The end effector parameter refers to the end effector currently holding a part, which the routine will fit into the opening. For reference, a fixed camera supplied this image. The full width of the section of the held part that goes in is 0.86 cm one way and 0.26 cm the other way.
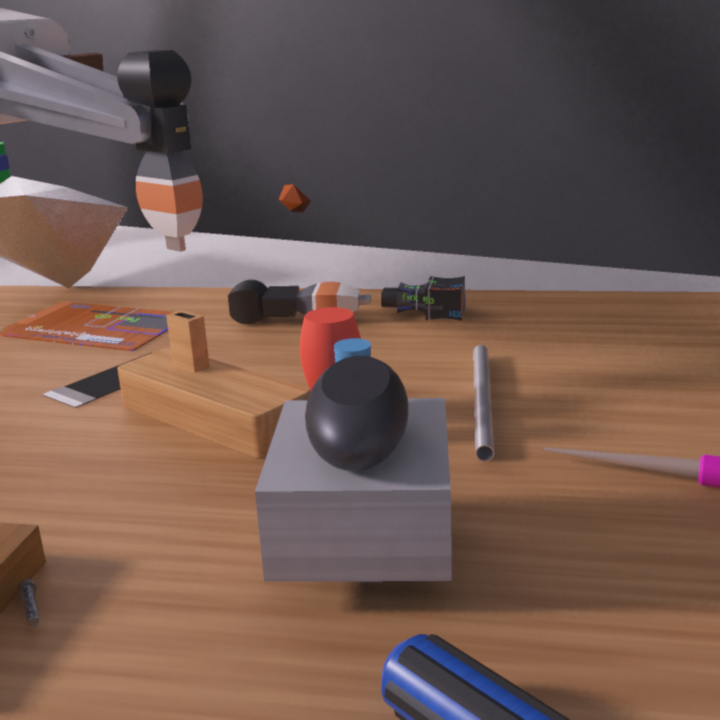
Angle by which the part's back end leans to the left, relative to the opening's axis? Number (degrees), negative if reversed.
0
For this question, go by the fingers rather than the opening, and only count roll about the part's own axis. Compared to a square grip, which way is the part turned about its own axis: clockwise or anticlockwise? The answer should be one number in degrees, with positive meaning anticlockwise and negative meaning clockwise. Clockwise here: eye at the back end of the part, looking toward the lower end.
0
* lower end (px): x=176, y=249
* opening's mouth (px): x=185, y=315
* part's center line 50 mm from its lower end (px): x=158, y=112
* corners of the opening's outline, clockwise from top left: x=173, y=314, x=180, y=312, x=197, y=316, x=189, y=319
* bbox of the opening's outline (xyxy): [173, 312, 197, 319]
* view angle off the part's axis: 76°
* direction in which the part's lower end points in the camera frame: [0.05, 0.93, 0.37]
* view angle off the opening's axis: 72°
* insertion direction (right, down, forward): [0.05, 0.93, 0.37]
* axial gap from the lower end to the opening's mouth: 2.6 cm
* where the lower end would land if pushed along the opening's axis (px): x=184, y=315
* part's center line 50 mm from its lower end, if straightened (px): x=159, y=112
